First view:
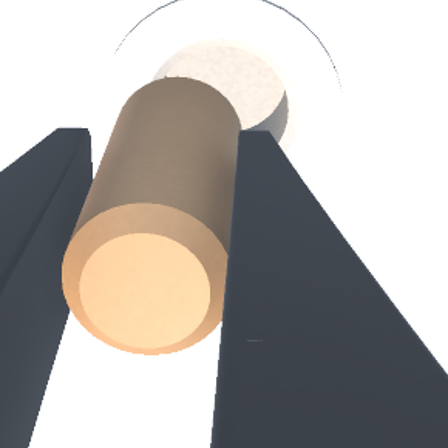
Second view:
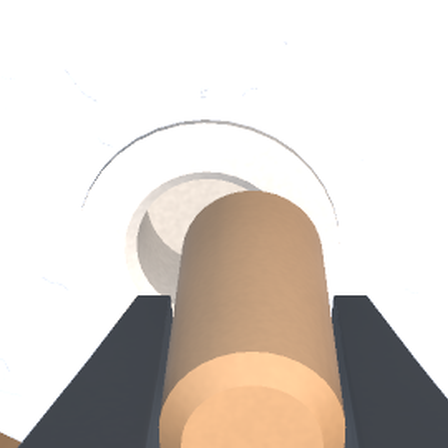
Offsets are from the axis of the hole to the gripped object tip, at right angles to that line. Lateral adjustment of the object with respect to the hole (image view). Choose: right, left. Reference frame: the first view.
Right
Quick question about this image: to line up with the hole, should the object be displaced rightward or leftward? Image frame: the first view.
It should be displaced rightward.
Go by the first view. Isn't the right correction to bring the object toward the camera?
Yes
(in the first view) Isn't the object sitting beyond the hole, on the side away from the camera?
Yes
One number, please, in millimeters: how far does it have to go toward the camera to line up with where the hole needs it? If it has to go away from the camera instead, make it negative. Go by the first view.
+2 mm
